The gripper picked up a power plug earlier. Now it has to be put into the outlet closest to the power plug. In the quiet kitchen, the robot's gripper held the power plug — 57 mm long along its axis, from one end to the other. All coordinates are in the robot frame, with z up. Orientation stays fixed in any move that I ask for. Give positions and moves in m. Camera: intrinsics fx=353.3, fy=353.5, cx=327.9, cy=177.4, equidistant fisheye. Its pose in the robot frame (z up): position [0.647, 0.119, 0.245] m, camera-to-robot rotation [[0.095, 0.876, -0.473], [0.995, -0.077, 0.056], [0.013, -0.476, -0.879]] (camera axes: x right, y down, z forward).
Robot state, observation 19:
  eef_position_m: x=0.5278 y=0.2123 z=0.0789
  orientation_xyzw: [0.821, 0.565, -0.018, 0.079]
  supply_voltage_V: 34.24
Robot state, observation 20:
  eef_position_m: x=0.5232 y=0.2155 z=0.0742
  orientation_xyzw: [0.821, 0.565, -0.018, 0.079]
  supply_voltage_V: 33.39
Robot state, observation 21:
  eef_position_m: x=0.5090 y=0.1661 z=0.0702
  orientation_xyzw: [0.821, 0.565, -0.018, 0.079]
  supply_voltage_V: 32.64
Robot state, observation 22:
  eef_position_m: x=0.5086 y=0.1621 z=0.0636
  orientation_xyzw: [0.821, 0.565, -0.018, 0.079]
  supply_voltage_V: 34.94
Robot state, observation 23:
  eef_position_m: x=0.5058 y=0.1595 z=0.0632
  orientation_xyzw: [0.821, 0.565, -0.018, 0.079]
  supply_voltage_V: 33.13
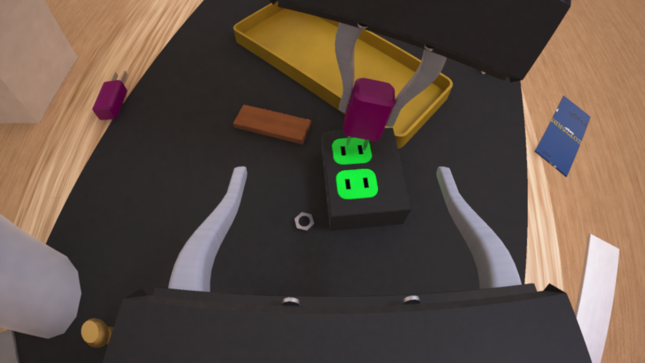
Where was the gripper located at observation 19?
x=0.5278 y=0.2123 z=0.0789

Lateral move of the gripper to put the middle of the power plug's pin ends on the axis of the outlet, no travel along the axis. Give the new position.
x=0.5066 y=0.1569 z=0.0632

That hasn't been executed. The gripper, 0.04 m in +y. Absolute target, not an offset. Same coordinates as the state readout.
x=0.5058 y=0.1995 z=0.0632
